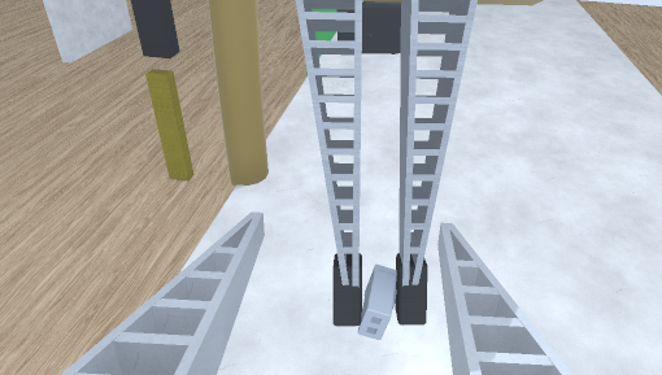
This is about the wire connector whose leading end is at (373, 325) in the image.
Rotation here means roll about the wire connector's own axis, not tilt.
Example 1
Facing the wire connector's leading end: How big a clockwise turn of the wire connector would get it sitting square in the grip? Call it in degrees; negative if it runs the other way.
-12.3
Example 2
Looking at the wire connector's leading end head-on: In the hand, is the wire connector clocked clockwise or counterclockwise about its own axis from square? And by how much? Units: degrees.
12.3° clockwise
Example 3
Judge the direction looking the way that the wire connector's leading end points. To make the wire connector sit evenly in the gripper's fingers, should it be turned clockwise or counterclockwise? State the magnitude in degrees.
12.3° clockwise
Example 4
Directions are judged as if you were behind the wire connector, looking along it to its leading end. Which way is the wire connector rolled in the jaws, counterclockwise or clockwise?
Counterclockwise
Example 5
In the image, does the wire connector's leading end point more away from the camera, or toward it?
Toward
